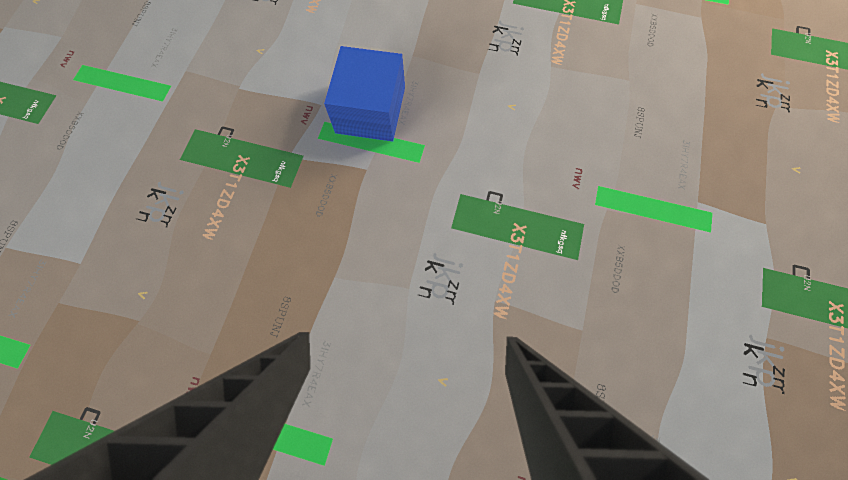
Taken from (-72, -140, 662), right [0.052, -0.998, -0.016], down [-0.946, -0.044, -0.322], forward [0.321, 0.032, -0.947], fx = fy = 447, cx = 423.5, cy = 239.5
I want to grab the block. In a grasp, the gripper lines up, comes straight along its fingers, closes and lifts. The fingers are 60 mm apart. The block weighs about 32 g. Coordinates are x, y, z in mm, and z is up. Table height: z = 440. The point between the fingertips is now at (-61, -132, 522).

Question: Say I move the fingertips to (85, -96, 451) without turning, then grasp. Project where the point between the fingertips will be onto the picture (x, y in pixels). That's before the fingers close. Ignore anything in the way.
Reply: (365, 94)

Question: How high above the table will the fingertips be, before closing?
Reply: 11 mm

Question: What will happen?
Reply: It's held firmly, and lifts cleanly.
